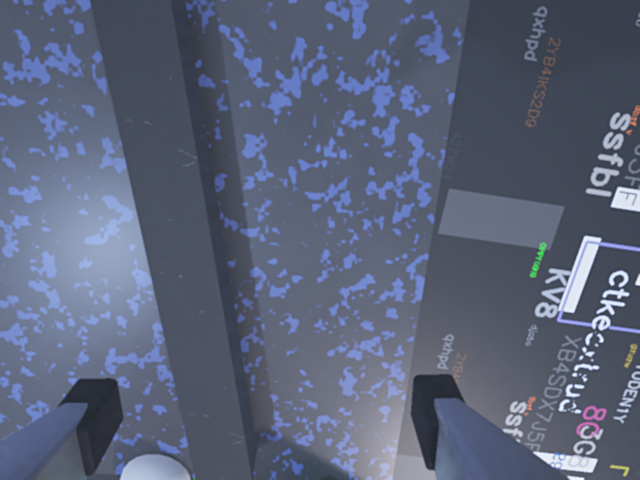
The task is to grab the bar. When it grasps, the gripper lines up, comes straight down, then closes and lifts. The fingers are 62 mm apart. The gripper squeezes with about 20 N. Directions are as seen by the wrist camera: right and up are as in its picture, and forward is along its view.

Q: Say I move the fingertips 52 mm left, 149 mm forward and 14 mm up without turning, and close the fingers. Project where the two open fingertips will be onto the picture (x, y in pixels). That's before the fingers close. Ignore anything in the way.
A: (139, 278) and (258, 277)

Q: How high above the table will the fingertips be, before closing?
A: 18 mm

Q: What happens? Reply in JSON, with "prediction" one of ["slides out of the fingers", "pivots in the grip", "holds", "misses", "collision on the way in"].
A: {"prediction": "holds"}

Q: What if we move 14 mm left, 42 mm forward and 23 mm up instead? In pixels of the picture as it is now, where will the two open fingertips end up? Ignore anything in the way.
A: (131, 277) and (337, 275)

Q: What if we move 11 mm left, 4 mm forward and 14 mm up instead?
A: (81, 328) and (360, 326)

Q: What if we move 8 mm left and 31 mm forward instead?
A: (139, 362) and (362, 359)
